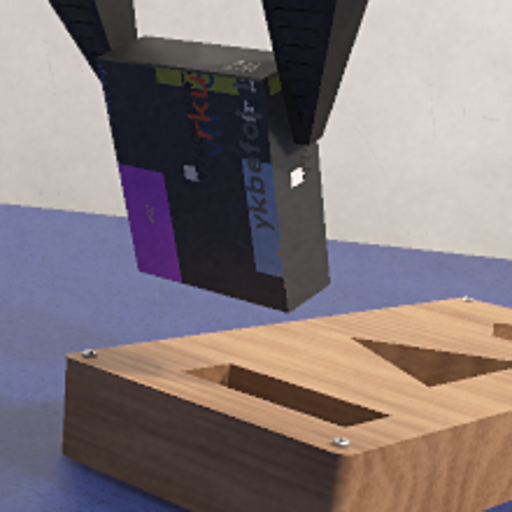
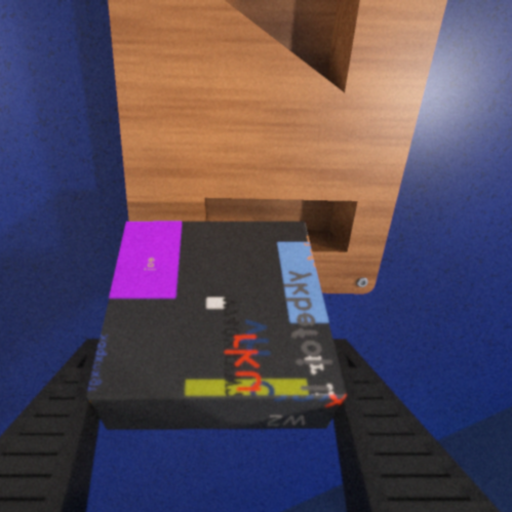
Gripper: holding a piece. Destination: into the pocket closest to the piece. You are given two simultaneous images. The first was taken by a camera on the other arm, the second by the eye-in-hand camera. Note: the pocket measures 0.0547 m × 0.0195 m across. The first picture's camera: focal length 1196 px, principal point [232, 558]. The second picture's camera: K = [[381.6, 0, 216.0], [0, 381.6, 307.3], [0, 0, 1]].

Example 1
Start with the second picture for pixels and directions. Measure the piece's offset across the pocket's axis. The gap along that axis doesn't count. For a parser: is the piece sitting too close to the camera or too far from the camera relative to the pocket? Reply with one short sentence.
It is too close to the camera.

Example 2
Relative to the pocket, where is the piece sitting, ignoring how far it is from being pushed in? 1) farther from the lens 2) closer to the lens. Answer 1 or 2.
2

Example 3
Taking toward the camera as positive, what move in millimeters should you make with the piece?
-9 mm

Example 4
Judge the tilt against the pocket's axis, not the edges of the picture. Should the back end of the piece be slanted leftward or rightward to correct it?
It should be slanted rightward.

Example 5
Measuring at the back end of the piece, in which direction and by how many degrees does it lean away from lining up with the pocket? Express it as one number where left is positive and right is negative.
+5°

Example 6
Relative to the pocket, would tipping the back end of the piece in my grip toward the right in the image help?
Yes

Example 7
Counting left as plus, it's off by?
22 mm

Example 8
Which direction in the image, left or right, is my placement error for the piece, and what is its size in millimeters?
Left, 22 mm

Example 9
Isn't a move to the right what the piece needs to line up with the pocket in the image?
Yes

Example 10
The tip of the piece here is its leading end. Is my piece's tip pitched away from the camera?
No.

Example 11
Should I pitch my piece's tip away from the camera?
Yes.

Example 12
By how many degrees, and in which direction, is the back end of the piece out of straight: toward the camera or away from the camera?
20°, away from the camera
